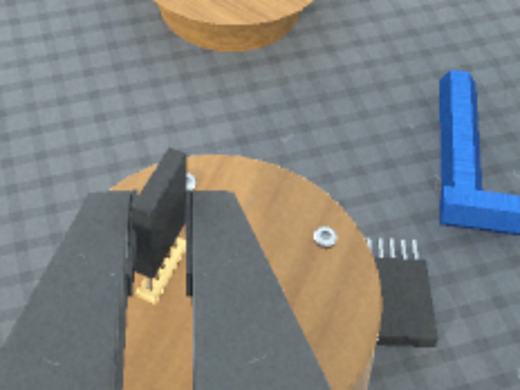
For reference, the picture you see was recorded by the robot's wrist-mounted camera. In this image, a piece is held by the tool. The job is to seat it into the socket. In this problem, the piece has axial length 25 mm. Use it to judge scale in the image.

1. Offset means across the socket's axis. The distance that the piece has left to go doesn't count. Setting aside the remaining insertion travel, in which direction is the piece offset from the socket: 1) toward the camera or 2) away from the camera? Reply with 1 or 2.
1
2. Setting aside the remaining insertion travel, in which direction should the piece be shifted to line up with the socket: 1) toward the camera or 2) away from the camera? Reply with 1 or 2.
2
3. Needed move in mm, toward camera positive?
-6.1 mm
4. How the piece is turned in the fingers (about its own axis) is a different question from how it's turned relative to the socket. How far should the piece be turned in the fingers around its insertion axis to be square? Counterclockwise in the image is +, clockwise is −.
26.1°
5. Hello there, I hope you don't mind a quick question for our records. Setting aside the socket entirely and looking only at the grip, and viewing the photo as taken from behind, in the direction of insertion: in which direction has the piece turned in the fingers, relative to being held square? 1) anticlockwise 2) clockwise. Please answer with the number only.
2
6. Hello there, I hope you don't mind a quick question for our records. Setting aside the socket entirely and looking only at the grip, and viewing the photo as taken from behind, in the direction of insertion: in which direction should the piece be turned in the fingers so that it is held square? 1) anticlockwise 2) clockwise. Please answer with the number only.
1
